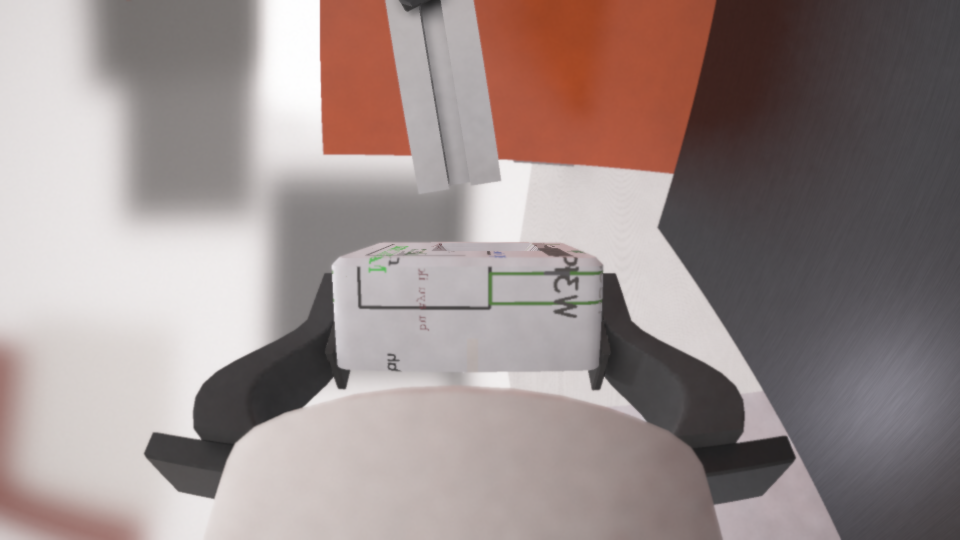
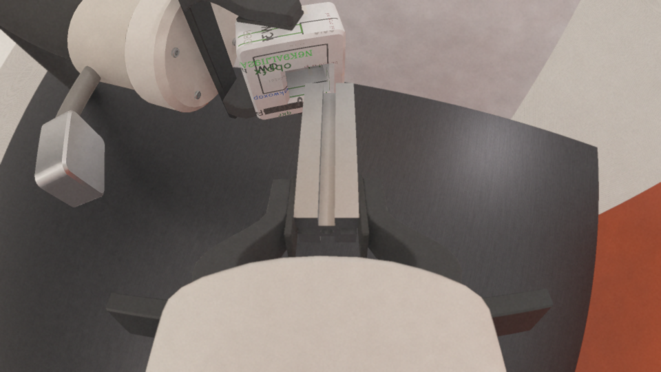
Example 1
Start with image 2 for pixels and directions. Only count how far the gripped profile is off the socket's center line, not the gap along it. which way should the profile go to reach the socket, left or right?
left
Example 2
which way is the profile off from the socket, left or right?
right
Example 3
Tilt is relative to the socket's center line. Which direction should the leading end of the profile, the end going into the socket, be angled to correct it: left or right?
left
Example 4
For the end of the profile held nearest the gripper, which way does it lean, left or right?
left
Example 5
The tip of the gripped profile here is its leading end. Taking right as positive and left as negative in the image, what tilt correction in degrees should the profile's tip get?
-11°
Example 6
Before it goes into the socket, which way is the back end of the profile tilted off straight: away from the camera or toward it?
The back end is tilted 10° toward the camera.
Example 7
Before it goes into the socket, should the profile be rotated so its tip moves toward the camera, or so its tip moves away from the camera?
It should be rotated so its tip moves toward the camera.
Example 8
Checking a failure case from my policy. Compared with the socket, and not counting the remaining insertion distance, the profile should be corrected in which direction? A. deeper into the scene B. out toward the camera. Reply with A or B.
A
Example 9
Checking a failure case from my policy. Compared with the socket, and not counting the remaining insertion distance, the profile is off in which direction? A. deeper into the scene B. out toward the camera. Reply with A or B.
B
